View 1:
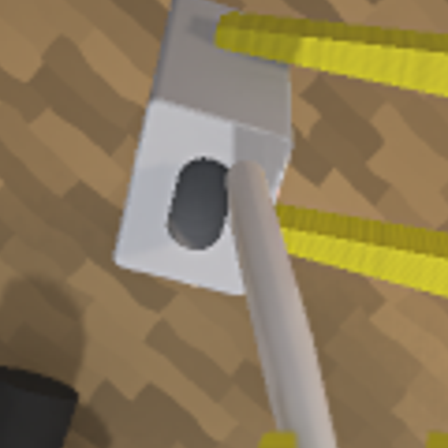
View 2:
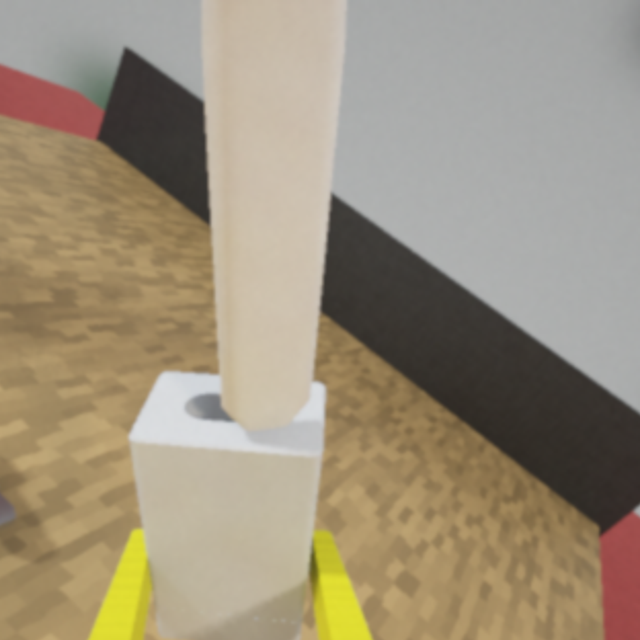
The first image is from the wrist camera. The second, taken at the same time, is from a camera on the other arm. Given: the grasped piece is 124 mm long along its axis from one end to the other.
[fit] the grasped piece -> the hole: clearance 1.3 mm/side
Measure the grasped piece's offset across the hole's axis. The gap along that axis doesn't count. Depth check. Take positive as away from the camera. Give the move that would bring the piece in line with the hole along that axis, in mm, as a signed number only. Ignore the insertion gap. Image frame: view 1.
+4.3

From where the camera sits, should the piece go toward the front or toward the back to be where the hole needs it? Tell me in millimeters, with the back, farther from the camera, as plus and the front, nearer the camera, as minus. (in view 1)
+4.3 mm

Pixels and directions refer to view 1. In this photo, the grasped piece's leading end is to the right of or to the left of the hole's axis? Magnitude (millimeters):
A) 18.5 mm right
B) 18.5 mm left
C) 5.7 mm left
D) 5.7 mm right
D

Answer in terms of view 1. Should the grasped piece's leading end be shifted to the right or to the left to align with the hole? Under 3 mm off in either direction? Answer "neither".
Left

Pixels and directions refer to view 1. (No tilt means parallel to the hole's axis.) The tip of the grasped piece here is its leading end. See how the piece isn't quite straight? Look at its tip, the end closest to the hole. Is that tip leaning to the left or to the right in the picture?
Left

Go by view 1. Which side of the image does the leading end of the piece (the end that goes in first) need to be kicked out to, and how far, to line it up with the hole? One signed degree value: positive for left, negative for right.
-9°

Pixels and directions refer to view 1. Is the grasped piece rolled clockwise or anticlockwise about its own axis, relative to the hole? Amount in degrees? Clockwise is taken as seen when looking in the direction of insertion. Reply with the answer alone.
19° anticlockwise

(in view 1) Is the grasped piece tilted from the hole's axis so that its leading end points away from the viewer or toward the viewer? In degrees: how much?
1° toward

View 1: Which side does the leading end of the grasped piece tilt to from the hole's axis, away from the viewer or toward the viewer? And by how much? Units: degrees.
1° toward

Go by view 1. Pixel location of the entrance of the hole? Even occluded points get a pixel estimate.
(200, 205)

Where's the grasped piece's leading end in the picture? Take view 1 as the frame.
(243, 186)

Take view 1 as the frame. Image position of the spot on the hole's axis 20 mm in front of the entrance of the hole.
(192, 281)

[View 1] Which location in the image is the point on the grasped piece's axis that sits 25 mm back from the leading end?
(269, 289)

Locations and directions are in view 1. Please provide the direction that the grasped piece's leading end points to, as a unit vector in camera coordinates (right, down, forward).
[-0.25, -0.65, 0.71]

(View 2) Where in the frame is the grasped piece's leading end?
(265, 421)

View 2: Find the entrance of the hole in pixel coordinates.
(233, 408)

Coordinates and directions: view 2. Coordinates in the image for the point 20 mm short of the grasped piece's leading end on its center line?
(268, 286)

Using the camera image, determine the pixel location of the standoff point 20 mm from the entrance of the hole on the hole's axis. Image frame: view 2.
(232, 269)

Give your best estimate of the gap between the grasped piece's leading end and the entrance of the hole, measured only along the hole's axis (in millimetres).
1.2

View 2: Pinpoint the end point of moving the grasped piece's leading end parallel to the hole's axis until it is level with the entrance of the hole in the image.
(265, 428)

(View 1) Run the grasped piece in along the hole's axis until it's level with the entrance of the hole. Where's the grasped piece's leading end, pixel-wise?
(243, 182)
